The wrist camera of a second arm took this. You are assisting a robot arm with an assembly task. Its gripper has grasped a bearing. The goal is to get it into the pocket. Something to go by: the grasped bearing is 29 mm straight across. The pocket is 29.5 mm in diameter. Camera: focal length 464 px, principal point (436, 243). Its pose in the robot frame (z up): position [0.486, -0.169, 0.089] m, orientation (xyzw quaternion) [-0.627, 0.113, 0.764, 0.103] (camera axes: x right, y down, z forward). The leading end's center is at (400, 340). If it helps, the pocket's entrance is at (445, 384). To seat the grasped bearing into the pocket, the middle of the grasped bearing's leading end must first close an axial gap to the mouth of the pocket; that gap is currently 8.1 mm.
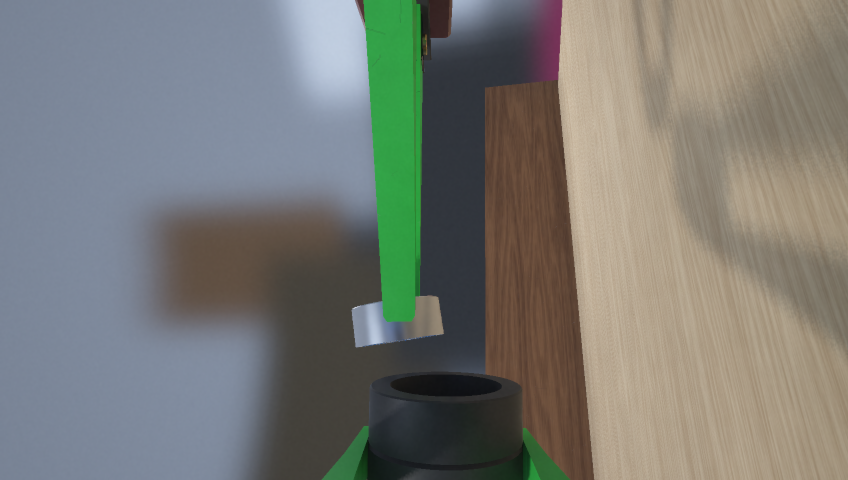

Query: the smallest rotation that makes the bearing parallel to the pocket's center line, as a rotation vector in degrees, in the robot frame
[-10, 2, -4]
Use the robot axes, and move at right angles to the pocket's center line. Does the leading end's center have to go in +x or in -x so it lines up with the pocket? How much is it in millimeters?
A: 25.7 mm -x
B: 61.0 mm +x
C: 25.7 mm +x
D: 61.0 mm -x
C
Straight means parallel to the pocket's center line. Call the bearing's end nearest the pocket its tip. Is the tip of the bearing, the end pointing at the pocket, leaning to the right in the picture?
Yes
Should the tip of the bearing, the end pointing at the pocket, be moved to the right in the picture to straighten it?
No
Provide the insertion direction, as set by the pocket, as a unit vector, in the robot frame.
[-0.20, -0.98, 0.04]
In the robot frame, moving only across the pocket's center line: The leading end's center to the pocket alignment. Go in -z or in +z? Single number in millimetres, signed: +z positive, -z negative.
-19.9
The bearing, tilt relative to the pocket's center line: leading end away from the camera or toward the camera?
toward
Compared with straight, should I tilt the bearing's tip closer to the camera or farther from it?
Farther from the camera.
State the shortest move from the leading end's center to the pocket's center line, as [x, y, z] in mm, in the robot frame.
[25.7, -5.9, -19.9]
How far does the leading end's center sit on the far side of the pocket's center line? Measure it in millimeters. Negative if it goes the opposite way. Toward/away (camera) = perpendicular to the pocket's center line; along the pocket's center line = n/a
30.1
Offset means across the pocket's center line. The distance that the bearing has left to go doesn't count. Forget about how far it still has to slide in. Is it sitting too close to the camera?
No
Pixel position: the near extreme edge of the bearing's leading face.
(397, 340)
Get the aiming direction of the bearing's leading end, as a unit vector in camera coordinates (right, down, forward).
[0.15, 0.97, -0.20]
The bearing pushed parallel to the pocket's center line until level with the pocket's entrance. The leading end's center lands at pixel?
(399, 365)
